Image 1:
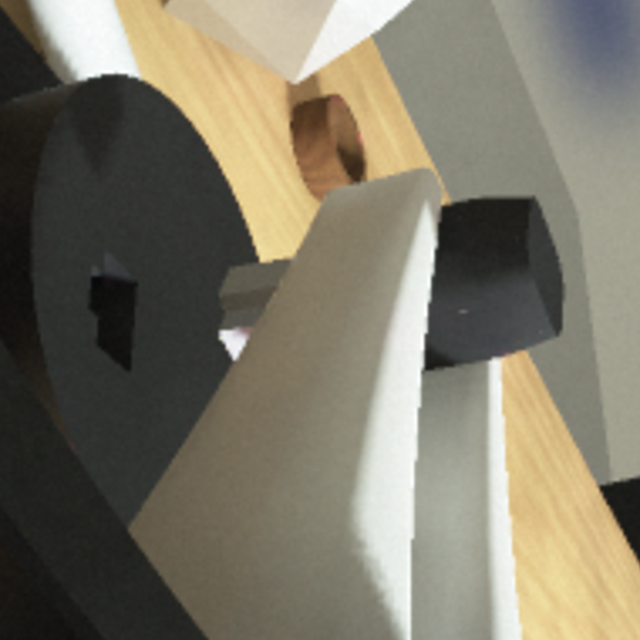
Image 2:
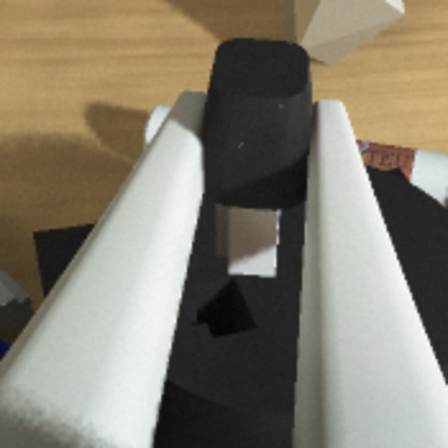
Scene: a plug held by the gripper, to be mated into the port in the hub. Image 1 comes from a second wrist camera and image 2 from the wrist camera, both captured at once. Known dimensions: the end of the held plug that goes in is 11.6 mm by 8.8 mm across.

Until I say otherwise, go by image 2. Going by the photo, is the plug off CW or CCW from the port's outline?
It's off 23° CW.

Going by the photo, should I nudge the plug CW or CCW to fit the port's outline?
Nudge it 23° CCW.

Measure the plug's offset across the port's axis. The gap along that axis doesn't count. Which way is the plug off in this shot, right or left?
It's off to the right.

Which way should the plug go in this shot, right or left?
It should go left.

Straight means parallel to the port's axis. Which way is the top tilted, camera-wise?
Toward the camera.

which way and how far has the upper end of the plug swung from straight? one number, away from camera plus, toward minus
-3°
